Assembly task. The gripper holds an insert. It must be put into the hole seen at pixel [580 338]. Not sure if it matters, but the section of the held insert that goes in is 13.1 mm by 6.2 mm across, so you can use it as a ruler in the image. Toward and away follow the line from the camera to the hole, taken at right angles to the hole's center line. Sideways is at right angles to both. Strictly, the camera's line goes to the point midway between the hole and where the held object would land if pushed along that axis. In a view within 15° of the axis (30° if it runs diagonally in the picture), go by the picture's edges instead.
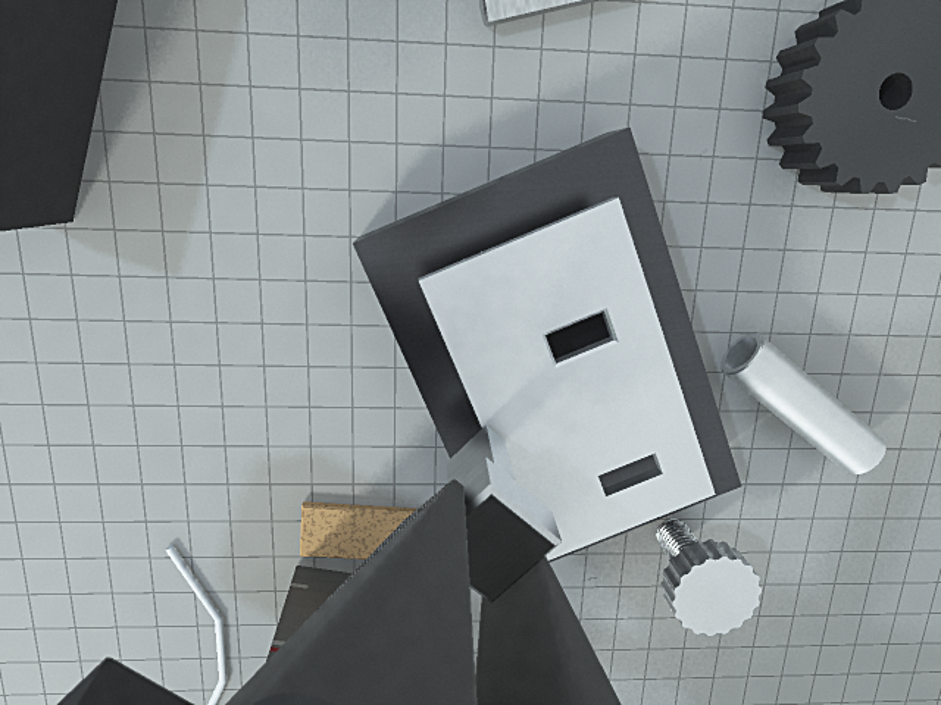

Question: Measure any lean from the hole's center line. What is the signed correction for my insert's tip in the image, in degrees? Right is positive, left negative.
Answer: -2°

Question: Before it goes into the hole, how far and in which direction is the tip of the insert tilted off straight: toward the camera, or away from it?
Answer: 4° toward the camera

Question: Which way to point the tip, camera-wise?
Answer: Away from the camera.

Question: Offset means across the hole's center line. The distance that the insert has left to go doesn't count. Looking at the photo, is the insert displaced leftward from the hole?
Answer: Yes

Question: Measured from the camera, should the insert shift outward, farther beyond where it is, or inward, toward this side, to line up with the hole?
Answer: Inward

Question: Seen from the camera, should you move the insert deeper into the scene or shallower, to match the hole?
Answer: Shallower

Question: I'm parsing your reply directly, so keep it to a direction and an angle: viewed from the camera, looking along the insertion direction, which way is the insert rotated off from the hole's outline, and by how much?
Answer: counterclockwise 24°
